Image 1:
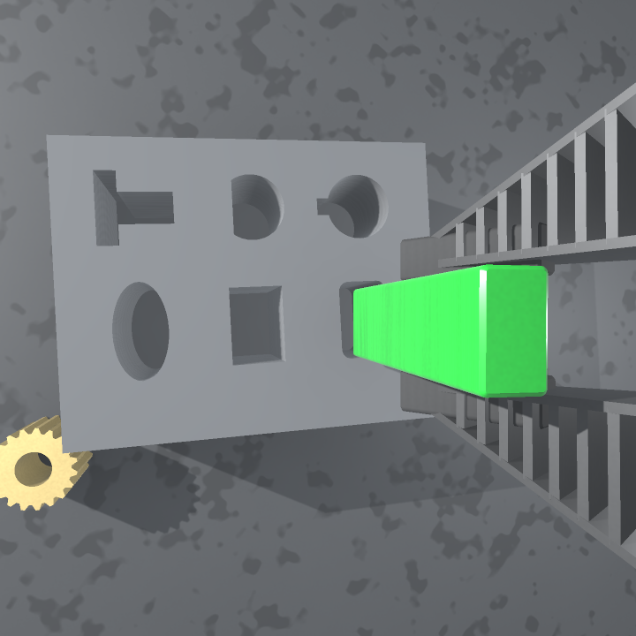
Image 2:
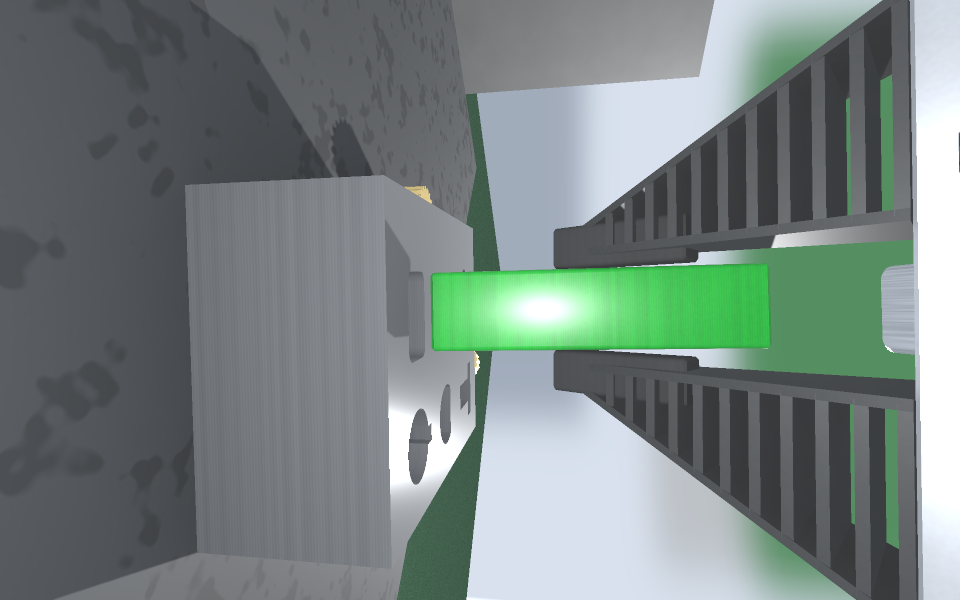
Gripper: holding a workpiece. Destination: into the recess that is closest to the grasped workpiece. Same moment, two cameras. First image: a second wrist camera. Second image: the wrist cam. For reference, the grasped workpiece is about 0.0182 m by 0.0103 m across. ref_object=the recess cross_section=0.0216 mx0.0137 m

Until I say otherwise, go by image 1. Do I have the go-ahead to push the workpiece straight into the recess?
No. Swing the workpiece's tail end 2 deg farther from the camera, pivoting on its tip. Twist it 3 deg counterclockwise, as seen from its tail end. Then guide it straight in.
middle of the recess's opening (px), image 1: [364, 319]
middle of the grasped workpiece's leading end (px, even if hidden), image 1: [371, 322]
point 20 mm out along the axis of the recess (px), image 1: [387, 318]
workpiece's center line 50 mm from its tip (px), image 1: [445, 327]
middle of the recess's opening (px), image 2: [417, 315]
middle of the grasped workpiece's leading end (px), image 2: [435, 311]
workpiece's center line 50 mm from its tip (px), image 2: [650, 307]
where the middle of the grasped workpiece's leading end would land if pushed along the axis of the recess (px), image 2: [416, 311]
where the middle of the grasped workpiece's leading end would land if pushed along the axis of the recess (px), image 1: [366, 322]
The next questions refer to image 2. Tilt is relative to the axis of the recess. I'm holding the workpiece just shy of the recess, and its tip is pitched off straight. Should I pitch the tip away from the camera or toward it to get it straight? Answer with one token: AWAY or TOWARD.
AWAY
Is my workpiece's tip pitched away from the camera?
No.
